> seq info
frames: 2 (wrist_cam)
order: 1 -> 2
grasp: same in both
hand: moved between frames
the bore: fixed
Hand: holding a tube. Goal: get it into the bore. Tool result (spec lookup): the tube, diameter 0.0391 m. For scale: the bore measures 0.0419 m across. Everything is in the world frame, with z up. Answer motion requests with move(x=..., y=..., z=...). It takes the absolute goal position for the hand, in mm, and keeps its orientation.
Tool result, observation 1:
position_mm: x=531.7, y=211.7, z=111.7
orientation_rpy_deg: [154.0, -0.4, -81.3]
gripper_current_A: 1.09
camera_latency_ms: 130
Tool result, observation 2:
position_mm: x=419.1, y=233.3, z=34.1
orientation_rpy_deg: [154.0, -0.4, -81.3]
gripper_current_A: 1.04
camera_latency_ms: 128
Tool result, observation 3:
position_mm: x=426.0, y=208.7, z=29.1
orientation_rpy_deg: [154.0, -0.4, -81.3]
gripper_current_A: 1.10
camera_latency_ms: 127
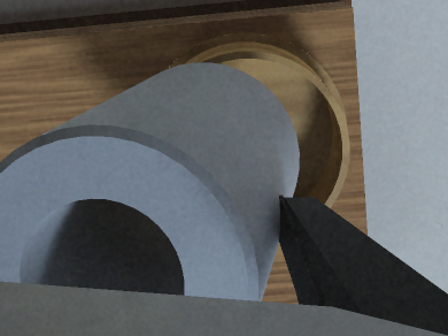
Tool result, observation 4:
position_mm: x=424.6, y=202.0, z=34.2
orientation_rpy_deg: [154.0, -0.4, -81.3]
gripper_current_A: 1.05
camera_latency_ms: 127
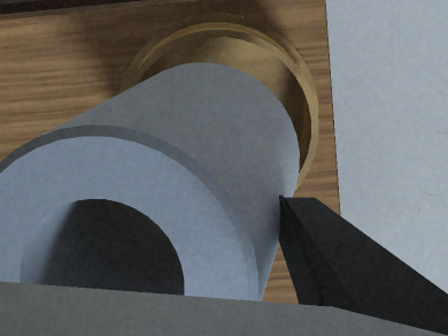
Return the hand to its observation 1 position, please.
move(x=531.7, y=211.7, z=111.7)
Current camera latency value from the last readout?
127 ms
